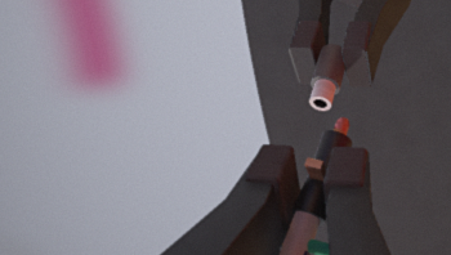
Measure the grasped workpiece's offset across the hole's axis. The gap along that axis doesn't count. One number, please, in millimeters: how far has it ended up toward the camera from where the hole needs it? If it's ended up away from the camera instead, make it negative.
+14.4 mm
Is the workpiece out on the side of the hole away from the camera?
No
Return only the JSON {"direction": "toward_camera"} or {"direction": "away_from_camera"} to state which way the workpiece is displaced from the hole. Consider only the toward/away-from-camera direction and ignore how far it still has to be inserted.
{"direction": "toward_camera"}
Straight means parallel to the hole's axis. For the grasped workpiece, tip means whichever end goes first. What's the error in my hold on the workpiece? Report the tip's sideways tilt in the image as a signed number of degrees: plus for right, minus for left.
7°
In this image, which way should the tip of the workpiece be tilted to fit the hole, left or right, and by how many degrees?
Left, 7 degrees
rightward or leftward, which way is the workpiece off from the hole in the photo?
rightward
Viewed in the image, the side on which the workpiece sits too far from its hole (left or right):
Right
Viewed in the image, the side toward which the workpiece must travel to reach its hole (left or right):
Left
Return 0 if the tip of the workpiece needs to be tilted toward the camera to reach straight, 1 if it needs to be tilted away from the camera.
1
